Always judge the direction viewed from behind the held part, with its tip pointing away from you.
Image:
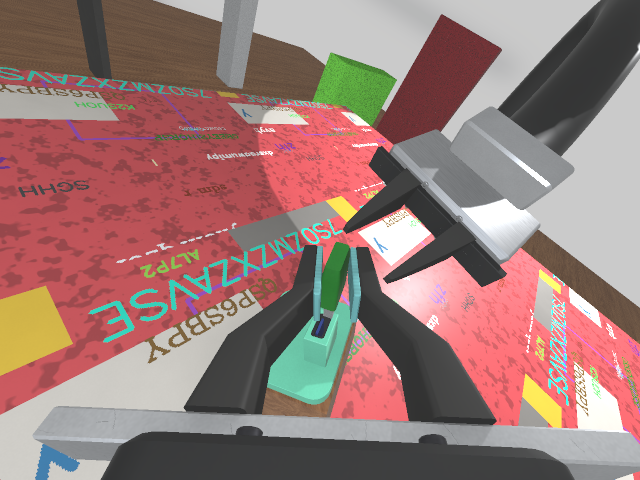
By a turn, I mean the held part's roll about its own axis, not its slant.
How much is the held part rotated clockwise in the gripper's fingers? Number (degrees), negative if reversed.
17

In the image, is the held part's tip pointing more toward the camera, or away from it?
away

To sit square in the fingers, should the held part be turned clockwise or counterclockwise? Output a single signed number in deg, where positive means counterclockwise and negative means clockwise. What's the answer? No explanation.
17
